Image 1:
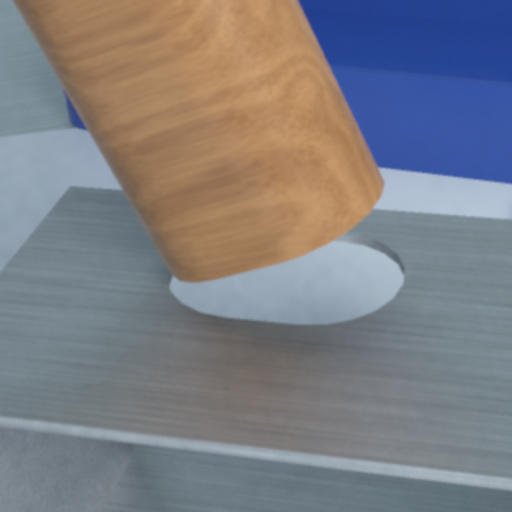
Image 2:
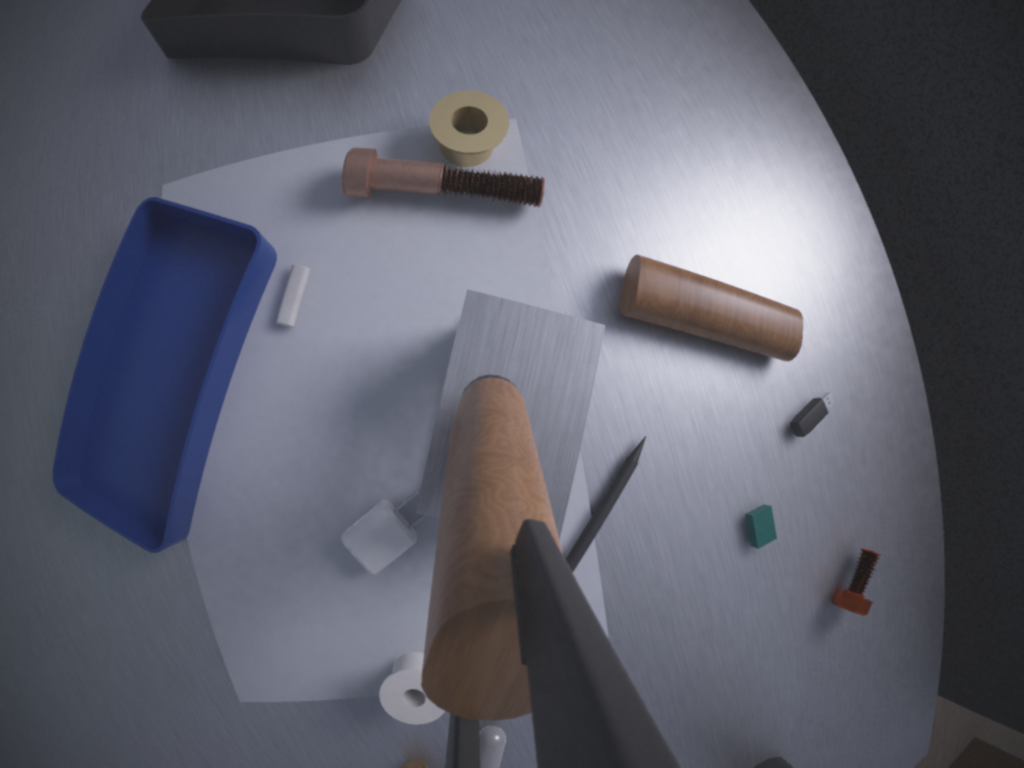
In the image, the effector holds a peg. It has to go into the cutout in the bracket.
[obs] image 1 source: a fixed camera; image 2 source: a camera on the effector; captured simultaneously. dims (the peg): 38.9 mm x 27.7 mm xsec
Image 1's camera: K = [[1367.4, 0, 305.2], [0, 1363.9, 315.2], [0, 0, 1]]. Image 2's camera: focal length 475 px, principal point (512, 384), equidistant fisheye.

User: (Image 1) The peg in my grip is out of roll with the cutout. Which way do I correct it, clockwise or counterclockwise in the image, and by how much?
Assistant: Counterclockwise, by 3°.
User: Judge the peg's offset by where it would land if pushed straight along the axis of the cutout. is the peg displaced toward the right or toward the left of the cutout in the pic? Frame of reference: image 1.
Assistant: toward the left
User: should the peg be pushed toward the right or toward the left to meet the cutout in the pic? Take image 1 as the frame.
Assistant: toward the right
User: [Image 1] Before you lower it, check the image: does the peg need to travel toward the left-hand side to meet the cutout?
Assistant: No
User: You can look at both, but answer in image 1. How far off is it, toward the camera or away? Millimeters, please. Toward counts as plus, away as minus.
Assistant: -1 mm
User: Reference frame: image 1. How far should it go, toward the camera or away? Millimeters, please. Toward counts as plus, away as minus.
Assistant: +1 mm
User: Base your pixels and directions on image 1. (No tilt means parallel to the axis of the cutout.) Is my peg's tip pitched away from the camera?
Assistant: No.
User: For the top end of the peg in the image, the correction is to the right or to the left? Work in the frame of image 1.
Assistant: right
